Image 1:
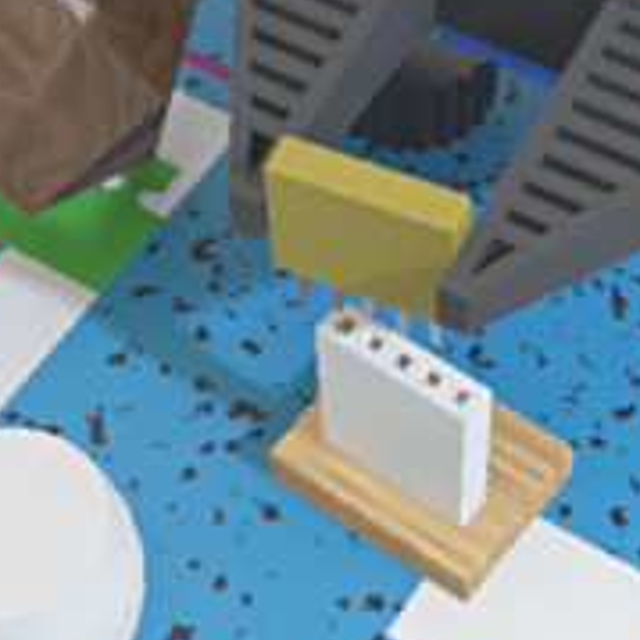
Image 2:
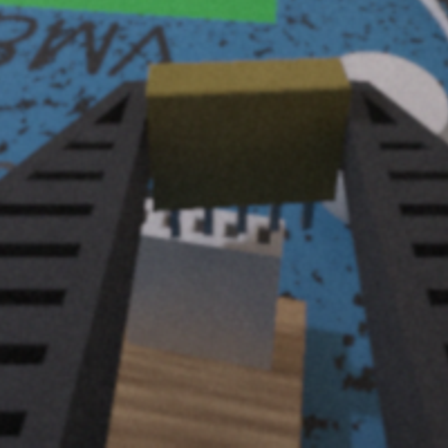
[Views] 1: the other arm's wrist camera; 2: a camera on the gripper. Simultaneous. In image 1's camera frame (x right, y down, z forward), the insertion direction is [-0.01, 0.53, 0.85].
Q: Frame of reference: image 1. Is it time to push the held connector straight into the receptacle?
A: Not yet. Twist the held connector 13.6 degrees clockwise, as seen from its rear end. Shift the held connector 4.3 mm to the right and 5.4 mm nearer to the camera. Then guide it straight in.

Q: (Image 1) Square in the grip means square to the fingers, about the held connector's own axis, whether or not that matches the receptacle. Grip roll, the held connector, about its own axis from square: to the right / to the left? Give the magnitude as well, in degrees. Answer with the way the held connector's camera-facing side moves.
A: right, 5.3 degrees
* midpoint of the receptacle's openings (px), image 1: (402, 359)
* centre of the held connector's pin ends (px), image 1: (371, 318)
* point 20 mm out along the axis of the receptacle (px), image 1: (401, 277)
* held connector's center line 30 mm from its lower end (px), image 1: (366, 185)
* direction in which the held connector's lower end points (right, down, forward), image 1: [-0.01, 0.53, 0.85]
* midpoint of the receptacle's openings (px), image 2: (201, 225)
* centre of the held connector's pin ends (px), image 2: (241, 229)
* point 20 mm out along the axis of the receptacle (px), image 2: (201, 134)
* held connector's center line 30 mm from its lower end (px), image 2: (248, 79)
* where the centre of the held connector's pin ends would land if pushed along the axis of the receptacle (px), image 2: (241, 241)
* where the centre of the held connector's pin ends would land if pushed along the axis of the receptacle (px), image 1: (371, 328)

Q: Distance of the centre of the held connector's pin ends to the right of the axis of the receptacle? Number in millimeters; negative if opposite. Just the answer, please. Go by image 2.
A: +6.4

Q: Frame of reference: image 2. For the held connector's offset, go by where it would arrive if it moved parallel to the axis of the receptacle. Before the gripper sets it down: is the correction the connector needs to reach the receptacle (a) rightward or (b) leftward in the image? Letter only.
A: b
